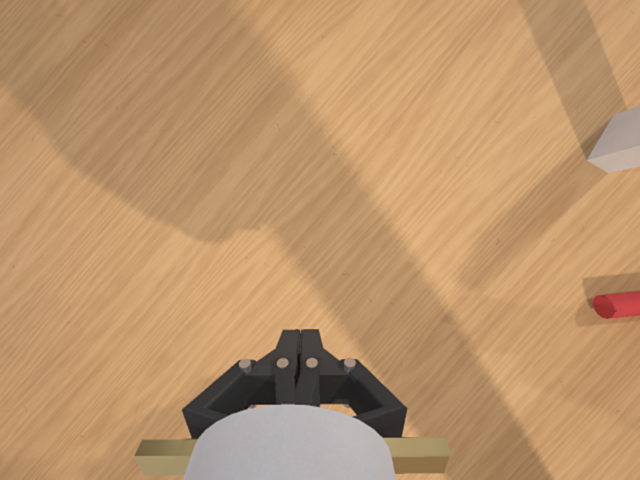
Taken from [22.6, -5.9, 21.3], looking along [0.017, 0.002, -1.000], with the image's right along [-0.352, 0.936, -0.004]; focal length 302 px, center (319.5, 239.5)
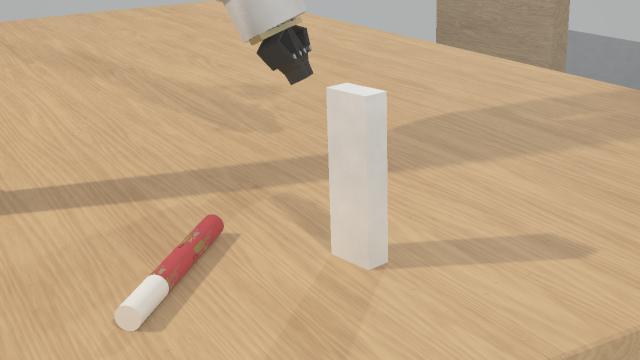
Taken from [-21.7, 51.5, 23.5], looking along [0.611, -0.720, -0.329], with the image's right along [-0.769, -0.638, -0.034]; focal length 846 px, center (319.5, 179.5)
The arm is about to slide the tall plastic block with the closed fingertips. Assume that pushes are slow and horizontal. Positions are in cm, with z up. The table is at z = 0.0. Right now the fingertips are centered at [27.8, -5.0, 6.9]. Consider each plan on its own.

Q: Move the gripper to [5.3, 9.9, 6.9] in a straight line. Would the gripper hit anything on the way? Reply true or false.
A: true

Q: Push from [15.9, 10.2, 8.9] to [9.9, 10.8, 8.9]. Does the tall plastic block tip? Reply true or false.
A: true

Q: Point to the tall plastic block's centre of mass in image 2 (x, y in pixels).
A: [357, 176]
